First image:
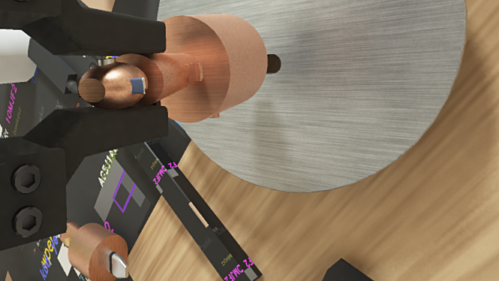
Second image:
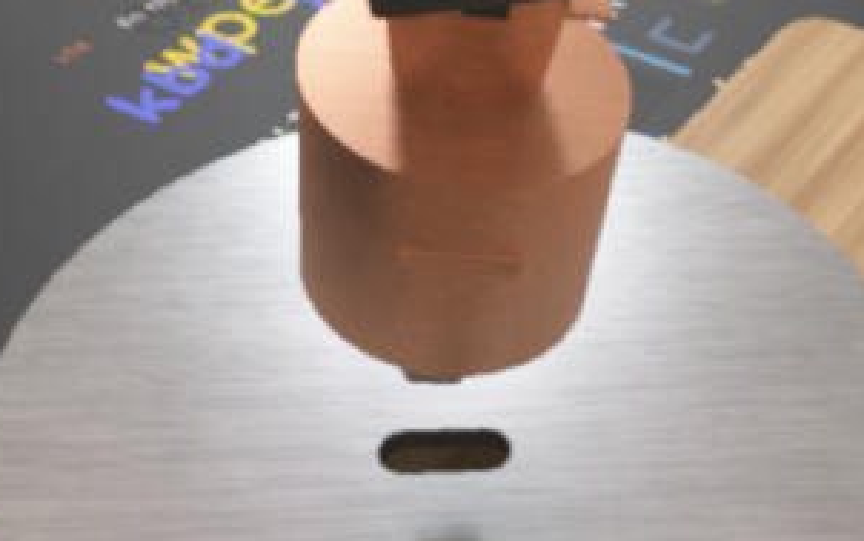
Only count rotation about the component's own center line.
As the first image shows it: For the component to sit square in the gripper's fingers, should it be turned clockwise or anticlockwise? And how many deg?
1° clockwise
